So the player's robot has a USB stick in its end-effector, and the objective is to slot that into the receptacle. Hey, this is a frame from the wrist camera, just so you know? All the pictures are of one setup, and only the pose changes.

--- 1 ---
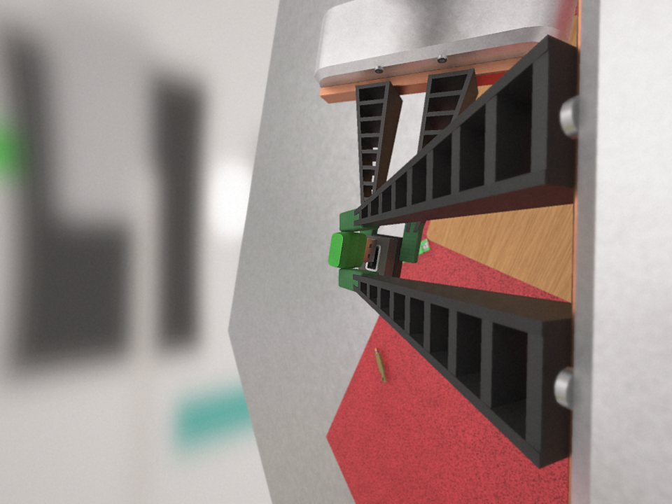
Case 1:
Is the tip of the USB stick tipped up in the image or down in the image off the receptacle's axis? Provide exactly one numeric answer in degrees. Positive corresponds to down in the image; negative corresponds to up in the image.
-0.3

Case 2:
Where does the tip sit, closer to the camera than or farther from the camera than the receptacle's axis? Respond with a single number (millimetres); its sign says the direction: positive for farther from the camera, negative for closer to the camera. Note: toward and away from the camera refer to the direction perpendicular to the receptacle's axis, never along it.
-0.1

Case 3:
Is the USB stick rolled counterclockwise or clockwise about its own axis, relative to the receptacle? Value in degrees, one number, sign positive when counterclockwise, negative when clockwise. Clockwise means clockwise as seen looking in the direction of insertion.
-2.4

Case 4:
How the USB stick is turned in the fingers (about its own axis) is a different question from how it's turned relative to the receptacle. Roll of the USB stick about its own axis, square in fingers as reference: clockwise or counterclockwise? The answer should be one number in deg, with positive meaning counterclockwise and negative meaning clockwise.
-11.3

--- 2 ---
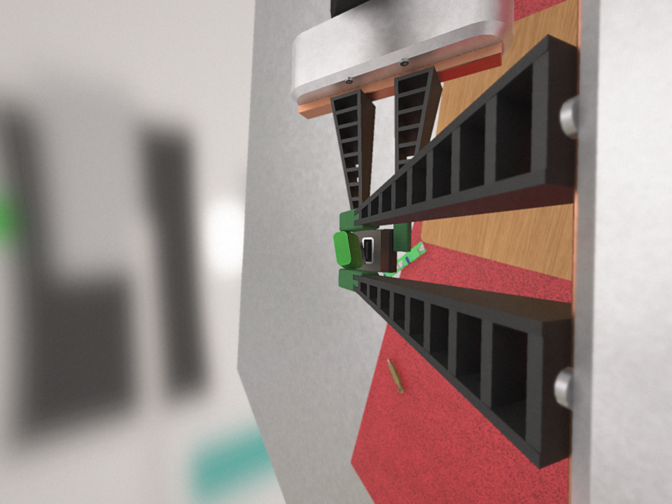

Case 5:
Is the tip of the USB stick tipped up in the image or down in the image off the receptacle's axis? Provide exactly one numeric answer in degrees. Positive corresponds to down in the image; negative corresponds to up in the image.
5.1

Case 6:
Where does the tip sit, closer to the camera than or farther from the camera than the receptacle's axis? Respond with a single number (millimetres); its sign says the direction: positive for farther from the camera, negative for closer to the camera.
1.9

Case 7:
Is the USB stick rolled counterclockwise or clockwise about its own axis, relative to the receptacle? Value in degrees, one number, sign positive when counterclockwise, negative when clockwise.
12.5

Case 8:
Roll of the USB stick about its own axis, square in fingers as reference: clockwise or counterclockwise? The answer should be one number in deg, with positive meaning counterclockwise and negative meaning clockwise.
12.0

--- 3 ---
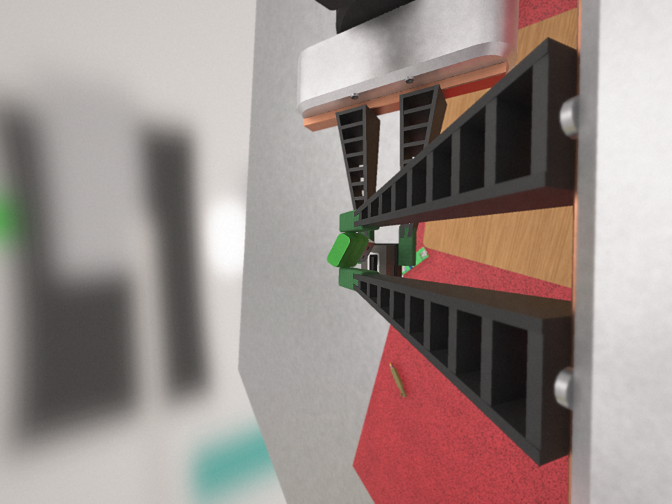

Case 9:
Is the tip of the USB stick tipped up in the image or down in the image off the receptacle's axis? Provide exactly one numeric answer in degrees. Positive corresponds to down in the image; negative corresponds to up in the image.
0.0

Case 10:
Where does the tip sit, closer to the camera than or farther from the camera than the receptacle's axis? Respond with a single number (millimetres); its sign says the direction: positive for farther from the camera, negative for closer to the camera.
-0.5

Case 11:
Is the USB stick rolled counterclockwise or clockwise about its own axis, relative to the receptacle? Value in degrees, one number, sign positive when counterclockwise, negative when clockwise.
-30.2

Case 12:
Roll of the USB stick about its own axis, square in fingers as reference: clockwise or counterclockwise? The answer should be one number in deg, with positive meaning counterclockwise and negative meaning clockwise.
-30.2

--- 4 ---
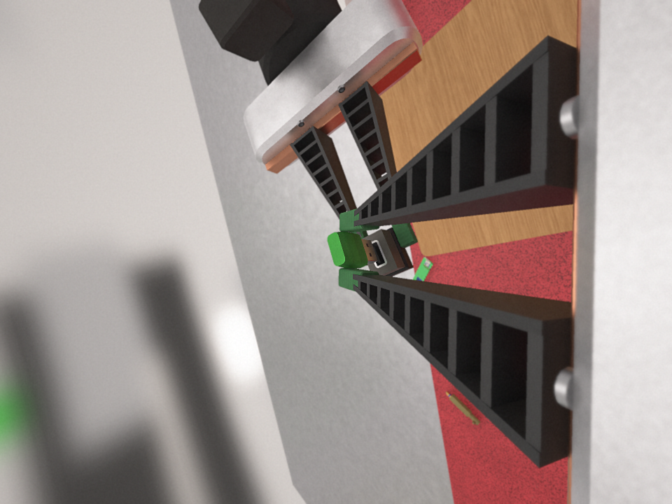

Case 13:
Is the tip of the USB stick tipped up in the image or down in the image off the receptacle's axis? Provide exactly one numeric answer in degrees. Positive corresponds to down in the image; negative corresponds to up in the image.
2.6

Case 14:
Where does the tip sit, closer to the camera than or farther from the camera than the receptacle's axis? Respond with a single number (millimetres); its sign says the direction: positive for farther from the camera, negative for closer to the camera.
1.5

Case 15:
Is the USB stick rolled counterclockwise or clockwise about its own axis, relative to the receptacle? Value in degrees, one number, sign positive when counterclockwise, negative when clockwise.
-2.0

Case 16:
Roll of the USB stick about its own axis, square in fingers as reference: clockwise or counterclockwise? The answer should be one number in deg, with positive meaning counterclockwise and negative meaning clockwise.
23.1

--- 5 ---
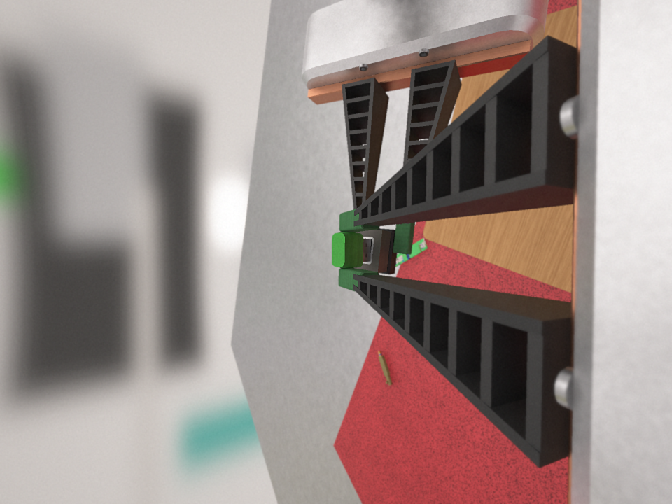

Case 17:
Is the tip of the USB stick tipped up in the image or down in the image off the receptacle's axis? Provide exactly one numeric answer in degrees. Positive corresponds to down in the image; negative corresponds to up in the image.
0.0

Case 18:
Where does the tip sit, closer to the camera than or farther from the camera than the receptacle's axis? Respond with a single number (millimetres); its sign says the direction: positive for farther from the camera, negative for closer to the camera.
-0.2

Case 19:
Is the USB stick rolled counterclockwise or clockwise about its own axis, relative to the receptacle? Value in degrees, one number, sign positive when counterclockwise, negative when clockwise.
5.6

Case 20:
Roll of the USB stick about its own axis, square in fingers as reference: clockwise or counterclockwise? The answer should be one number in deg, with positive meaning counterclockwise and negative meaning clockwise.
0.0

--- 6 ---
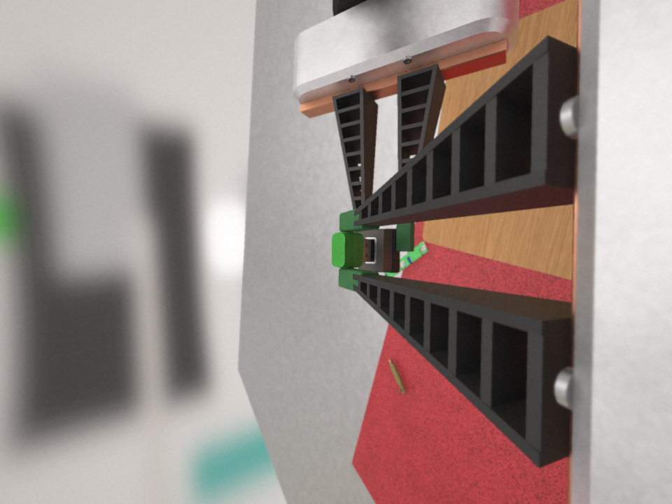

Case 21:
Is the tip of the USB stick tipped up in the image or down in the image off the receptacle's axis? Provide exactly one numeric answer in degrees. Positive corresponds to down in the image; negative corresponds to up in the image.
0.0

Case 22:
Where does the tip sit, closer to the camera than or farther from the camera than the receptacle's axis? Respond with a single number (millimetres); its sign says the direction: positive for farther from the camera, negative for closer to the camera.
0.0

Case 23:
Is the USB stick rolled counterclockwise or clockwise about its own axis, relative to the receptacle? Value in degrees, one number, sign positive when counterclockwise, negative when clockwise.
0.0

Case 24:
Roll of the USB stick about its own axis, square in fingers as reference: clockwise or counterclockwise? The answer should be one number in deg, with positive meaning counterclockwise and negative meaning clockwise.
0.0

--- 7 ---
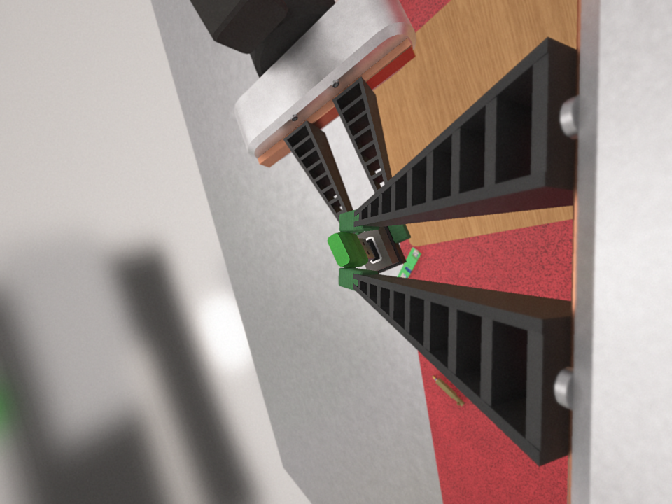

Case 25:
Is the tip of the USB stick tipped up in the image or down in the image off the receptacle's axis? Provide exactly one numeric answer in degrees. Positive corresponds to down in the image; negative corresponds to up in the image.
2.5

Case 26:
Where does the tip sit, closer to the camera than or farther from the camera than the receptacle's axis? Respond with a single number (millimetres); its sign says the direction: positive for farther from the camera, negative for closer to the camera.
0.2

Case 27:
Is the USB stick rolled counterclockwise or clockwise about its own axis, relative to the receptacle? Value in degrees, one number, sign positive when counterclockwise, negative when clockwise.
5.2

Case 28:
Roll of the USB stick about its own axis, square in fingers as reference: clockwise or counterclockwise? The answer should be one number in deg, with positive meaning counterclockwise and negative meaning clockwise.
29.3

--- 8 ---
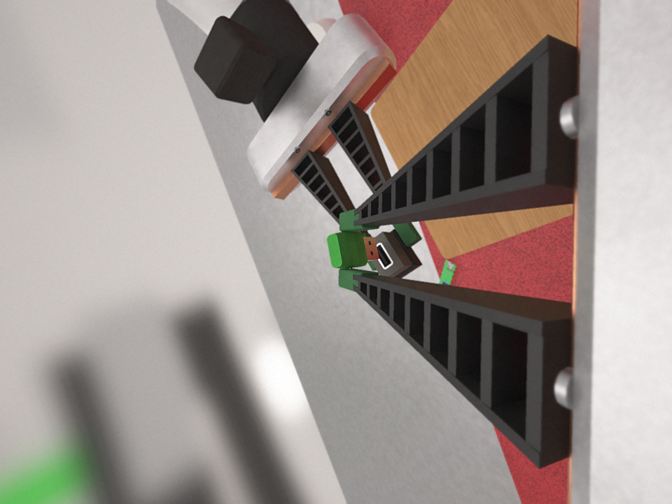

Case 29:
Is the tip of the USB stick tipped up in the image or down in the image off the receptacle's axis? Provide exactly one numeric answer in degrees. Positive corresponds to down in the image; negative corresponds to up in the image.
-1.0

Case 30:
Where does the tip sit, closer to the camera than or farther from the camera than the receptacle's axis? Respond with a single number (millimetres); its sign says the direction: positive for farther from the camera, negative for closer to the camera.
-0.6

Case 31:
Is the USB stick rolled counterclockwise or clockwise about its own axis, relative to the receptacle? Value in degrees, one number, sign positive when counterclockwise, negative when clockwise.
-20.9

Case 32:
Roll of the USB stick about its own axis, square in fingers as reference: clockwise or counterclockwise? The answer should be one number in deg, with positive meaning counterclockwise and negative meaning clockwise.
13.5
